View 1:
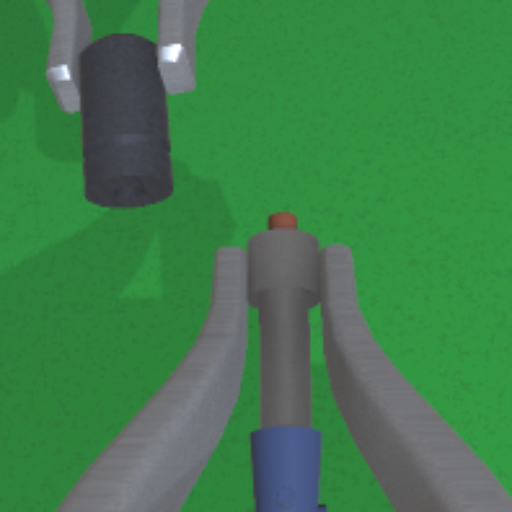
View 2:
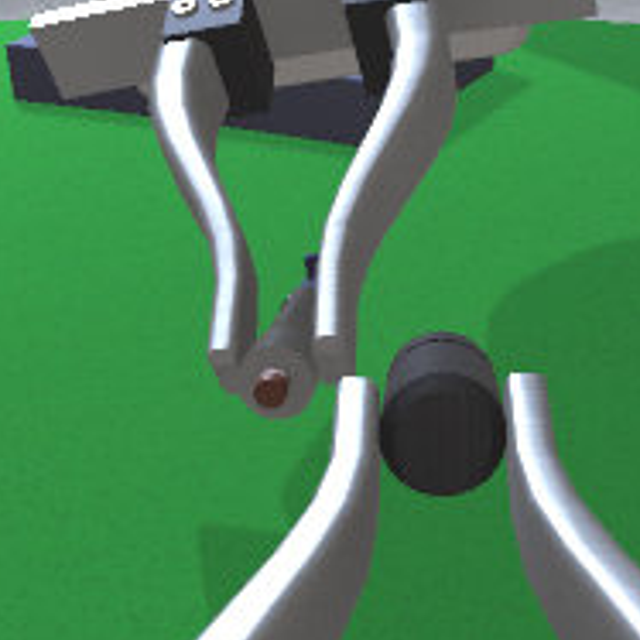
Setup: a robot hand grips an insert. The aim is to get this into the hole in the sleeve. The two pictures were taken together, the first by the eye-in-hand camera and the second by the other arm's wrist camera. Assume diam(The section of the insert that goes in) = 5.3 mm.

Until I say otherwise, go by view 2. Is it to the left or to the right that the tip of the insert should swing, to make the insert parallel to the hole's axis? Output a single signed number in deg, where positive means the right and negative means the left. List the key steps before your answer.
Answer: Tip at (269, 394)
30 mm back along its center line: (301, 335)
If it were straight, that would be at (290, 355)
The difference has a component of 10.9 px to the right
At about 5.5 px/mm, that's 10.9 / 5.5 = 2.0 mm
Its rear end leans asin(2.0 / 30) = 4° that way, so its tip points to the left
Final answer: 4
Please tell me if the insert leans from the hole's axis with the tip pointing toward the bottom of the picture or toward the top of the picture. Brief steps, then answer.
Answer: Tip at (269, 394)
30 mm back along its center line: (301, 335)
If it were straight, that would be at (290, 355)
The difference has a component of 20.5 px toward the top of the picture
At about 5.42 px/mm, that's 20.5 / 5.42 = 3.8 mm
Its rear end leans asin(3.8 / 30) = 7° that way, so its tip points toward the bottom of the picture
Final answer: down
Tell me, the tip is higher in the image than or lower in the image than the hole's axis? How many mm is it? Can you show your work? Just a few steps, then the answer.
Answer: Tip at (269, 394), hole at (441, 385)
Gap along the axis ≈ 8.2 mm
Pushed straight in, it lands at (262, 406)
Its miss has a component of 24.2 px toward the bottom of the picture
Scale that way ≈ 6.49 px/mm
Offset = 24.2 / 6.49 = 3.7 mm
Final answer: lower, 3.7 mm
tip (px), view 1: (282, 218)
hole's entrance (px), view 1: (129, 192)
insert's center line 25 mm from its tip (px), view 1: (284, 352)
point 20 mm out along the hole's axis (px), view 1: (135, 297)
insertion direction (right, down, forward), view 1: [-0.08, -0.98, 0.18]
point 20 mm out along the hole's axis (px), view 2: (440, 357)
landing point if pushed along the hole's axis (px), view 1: (277, 175)
